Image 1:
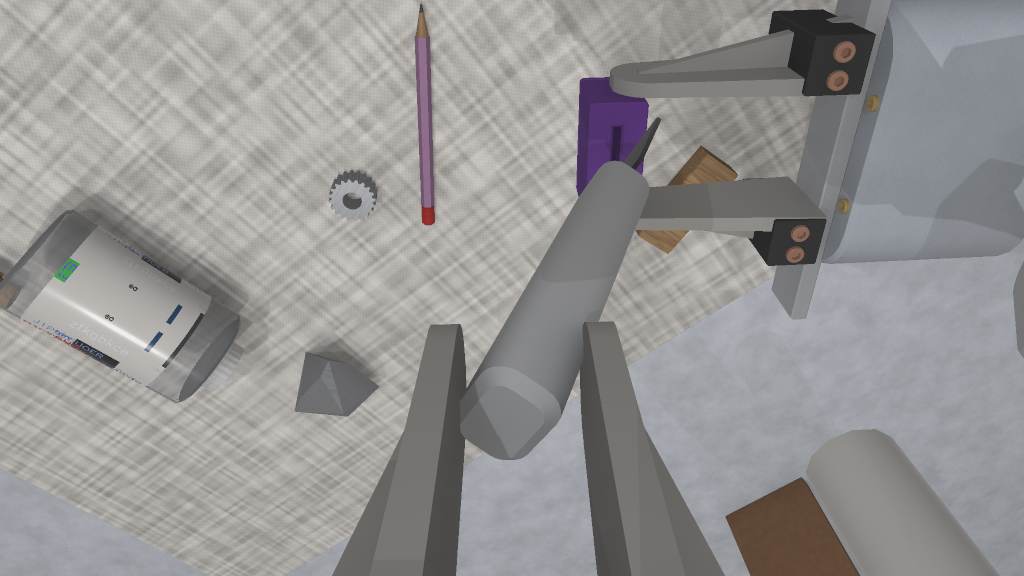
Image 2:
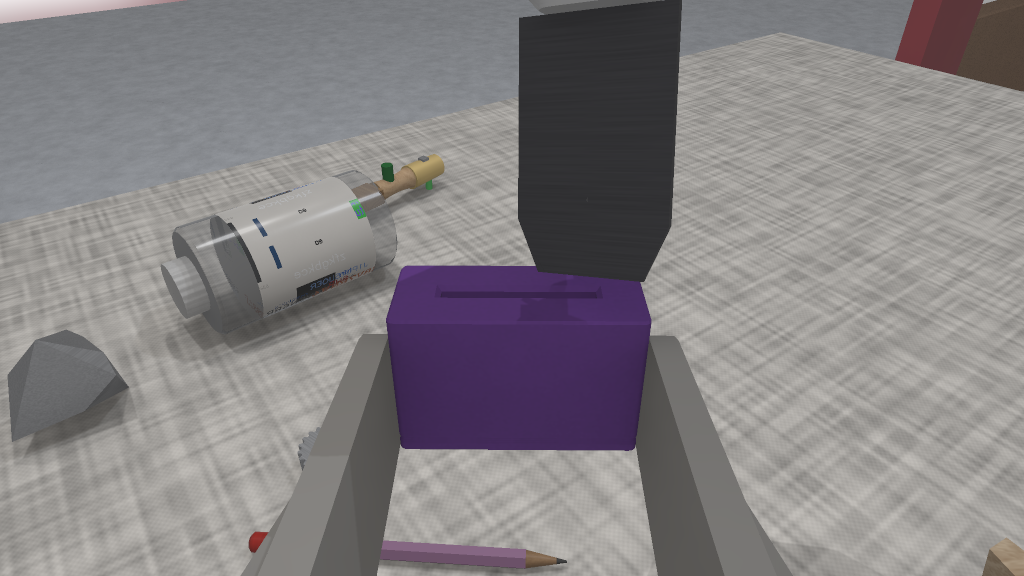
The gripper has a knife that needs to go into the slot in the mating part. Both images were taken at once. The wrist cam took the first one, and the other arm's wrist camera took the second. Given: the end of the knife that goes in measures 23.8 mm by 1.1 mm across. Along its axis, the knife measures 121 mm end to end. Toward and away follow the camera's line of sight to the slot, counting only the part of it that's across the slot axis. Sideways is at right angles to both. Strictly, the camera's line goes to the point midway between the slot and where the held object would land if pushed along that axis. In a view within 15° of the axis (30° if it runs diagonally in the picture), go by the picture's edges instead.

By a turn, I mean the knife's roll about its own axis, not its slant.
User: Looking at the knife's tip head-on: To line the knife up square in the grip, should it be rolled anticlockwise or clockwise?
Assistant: Clockwise

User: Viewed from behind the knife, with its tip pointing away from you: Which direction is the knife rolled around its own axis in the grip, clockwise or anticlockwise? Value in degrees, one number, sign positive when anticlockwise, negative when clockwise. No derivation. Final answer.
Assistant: -30.2

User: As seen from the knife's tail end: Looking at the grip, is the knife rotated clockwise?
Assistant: Yes
